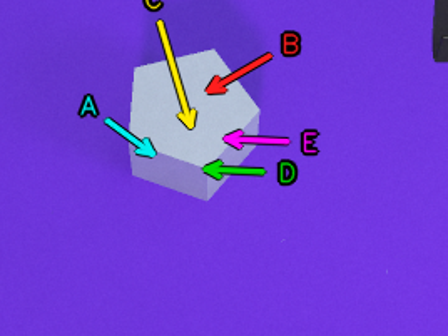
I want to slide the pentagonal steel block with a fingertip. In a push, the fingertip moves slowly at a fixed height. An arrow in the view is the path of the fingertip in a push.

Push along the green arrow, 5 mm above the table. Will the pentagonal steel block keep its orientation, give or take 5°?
No.
